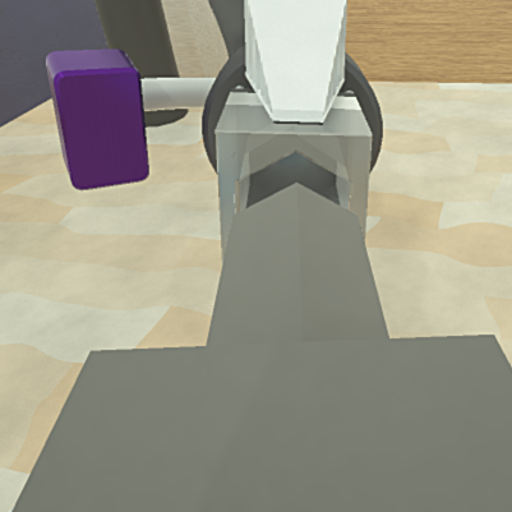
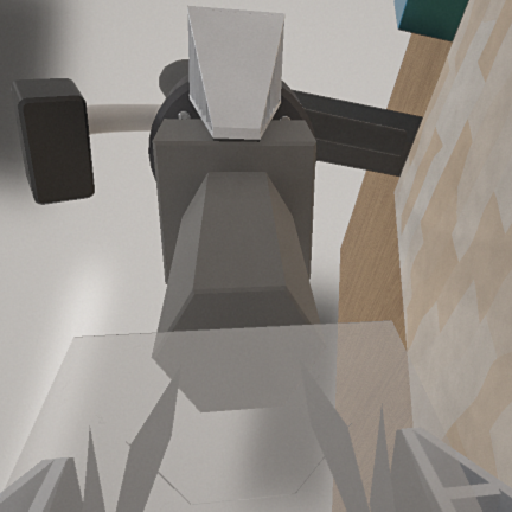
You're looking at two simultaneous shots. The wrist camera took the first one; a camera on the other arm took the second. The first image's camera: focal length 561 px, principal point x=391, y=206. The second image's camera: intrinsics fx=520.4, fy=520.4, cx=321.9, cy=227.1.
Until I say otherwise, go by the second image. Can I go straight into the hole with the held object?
Yes. It's lined up and straight, so push it straight in.
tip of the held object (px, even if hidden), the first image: x=296, y=245
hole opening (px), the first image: x=295, y=211
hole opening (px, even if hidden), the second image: x=242, y=430
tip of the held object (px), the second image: x=241, y=354
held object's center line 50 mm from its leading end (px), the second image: x=238, y=244
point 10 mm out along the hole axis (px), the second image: x=241, y=389
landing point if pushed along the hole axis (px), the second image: x=243, y=430
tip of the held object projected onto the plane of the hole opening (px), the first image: x=295, y=211
